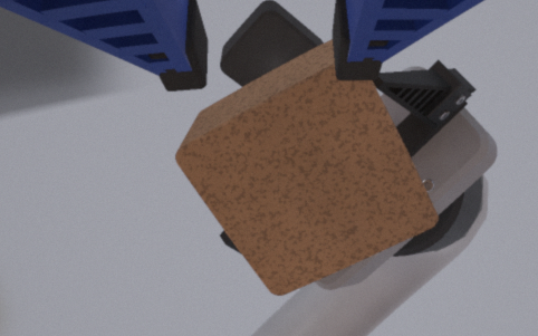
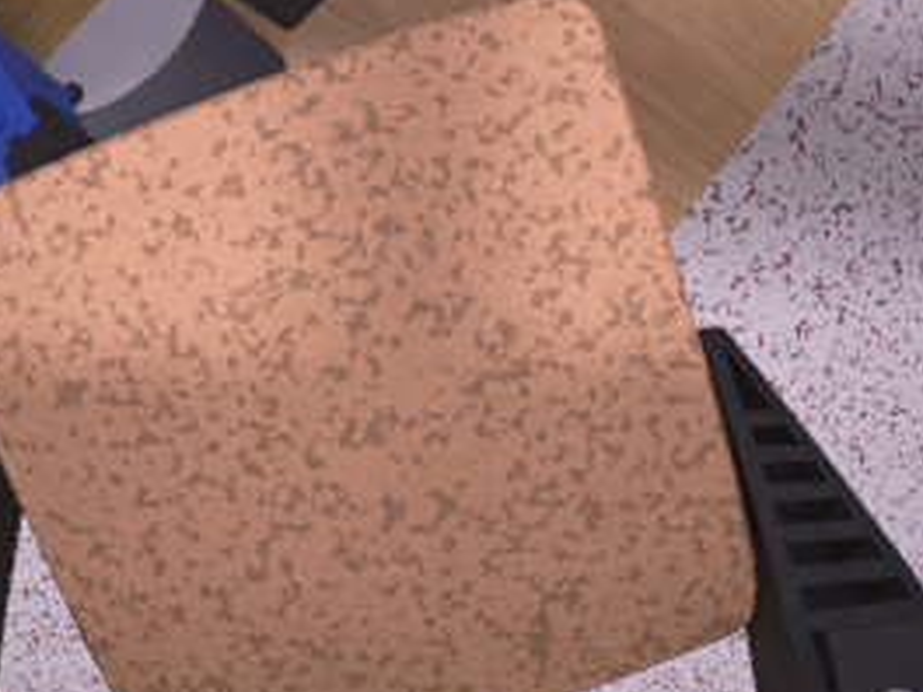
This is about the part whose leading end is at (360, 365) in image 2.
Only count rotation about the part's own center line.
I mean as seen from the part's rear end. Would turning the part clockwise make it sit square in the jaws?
Yes
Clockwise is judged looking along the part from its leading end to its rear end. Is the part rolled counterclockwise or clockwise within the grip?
Clockwise
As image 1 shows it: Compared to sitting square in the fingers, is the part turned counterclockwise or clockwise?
Clockwise
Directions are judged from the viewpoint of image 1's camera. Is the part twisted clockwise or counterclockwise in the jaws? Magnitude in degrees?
Clockwise, 19°
